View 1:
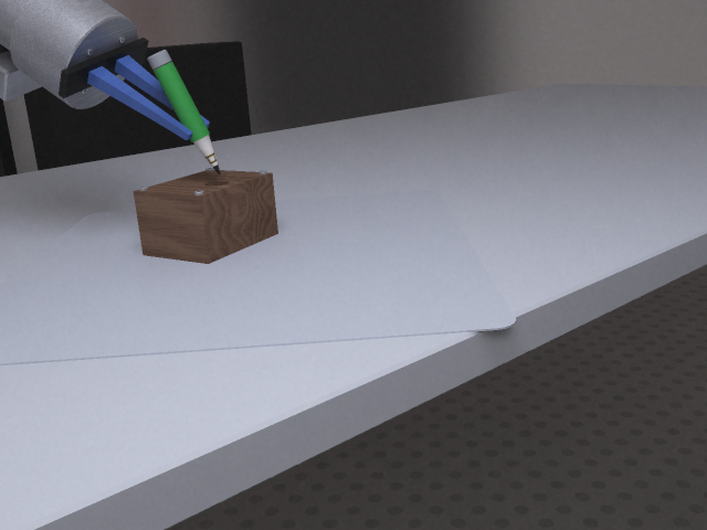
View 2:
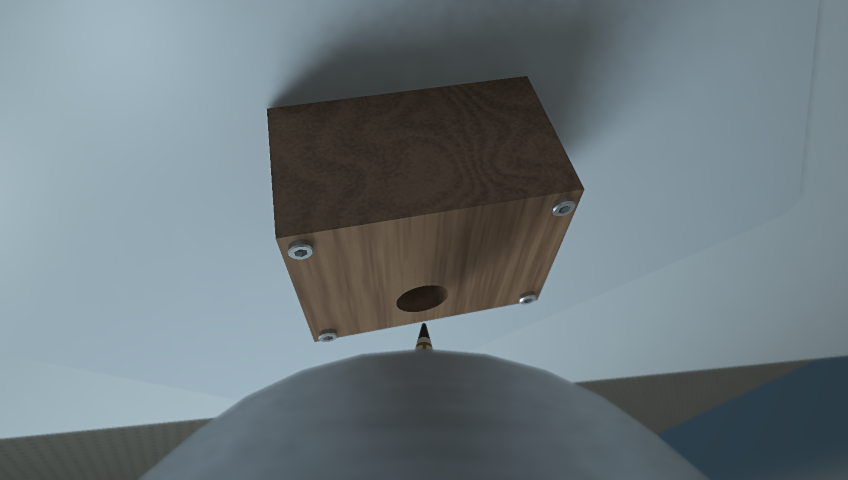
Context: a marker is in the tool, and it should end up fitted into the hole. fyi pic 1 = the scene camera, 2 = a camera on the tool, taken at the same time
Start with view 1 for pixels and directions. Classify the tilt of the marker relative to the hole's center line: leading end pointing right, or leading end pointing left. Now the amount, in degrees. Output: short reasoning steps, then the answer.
Leading end at x=219, y=174
50 mm back along its center line: x=188, y=114
If it were straight, that would be at x=212, y=108
The difference has a component of 24.4 px left
At about 1.37 px/mm, that's 24.4 / 1.37 = 17.8 mm
Its tail end leans asin(17.8 / 50) = 21° that way, so its leading end points right
Final answer: Right, 21 degrees
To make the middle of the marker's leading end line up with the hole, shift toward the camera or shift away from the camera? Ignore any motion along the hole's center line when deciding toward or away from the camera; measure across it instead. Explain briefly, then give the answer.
View 1: leading end at x=219, y=174, hole at x=217, y=183
View 2: leading end at x=423, y=324, hole at x=422, y=299
Let g be the gap along the axis, d the offset away from view 1's camera, and s the offset to the right in view 1
s ≈ 2.7 mm
In view 1 it looks 6.7 mm out along the axis: 0.98 g + 0.19 d = 6.7
In view 2 it looks -1.6 mm across the axis (right is positive): 0.83 d + 0.56 s = -1.6
Solving: g = 7.6 mm, d = -3.7 mm
Final answer: Away
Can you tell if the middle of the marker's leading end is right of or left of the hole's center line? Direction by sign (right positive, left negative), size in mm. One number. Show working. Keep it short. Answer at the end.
Leading end at x=219, y=174, hole at x=217, y=183
Gap along the axis ≈ 7.5 mm
Pushed straight in, it lands at x=220, y=184
Its miss has a component of 3.6 px right
Scale that way ≈ 1.32 px/mm
Offset = 3.6 / 1.32 = 2.7 mm
Final answer: +2.7
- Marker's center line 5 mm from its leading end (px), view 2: x=423, y=335
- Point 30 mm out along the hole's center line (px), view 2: x=442, y=381
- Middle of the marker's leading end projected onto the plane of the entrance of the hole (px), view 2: x=419, y=305
